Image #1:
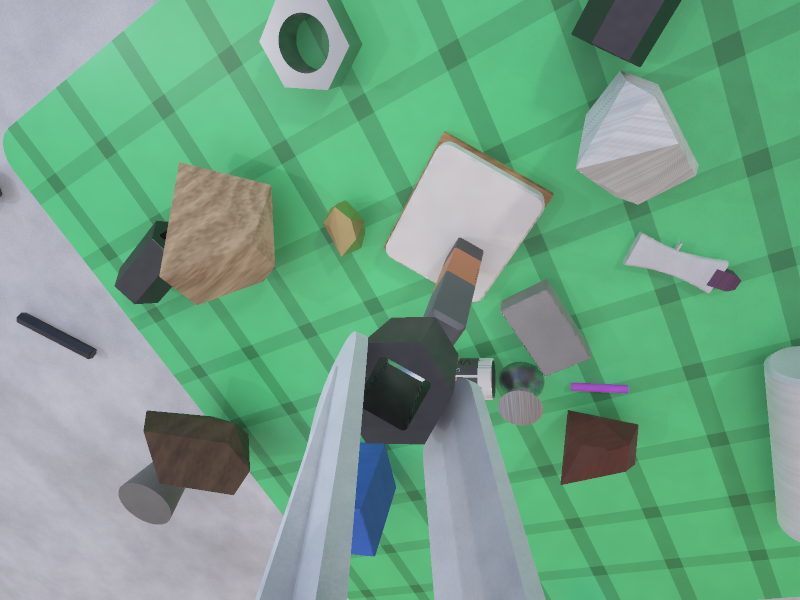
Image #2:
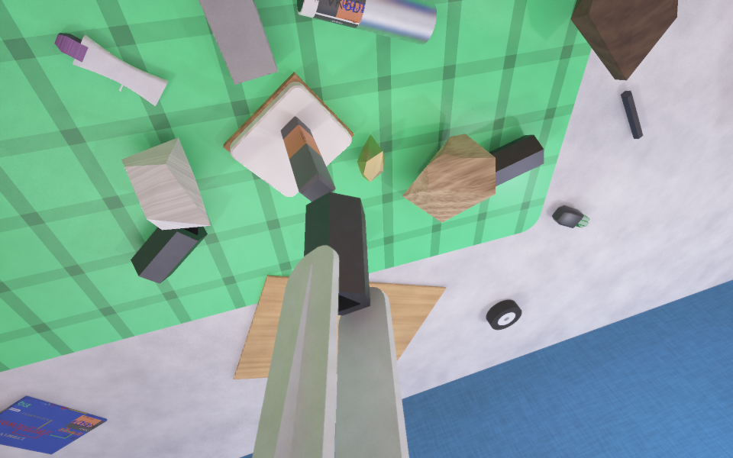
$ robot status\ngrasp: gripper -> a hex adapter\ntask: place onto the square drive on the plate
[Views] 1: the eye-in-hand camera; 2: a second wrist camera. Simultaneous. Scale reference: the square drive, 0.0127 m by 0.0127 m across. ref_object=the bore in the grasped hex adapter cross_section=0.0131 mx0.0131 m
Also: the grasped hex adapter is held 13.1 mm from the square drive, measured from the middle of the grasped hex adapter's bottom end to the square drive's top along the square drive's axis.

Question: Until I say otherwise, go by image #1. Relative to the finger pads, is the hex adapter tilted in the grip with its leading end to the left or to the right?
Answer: Right
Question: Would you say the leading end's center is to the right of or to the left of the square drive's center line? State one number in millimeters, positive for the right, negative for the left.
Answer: -5.4
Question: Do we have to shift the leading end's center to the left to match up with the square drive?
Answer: No
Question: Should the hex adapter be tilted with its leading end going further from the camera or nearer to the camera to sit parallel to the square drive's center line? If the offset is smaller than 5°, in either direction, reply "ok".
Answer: Nearer
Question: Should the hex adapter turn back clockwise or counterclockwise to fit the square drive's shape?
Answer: clockwise
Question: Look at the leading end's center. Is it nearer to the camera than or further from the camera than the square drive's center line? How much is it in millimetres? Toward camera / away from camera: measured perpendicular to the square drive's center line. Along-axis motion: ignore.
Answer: 1.7 mm further
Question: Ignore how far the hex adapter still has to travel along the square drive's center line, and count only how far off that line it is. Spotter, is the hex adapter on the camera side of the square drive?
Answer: No
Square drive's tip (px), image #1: (439, 333)
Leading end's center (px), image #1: (414, 354)
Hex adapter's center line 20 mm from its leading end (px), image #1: (406, 369)
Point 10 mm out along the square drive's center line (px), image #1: (434, 350)
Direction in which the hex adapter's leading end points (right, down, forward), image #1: [0.14, -0.10, 0.98]
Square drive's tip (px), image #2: (318, 191)
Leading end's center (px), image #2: (336, 209)
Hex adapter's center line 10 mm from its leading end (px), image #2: (336, 229)
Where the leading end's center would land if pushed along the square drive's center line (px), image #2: (329, 193)
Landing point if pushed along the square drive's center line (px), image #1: (422, 332)
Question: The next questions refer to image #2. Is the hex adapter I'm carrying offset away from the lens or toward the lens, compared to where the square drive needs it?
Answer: It's offset away from the lens.
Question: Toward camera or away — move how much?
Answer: 3.3 mm toward the camera.
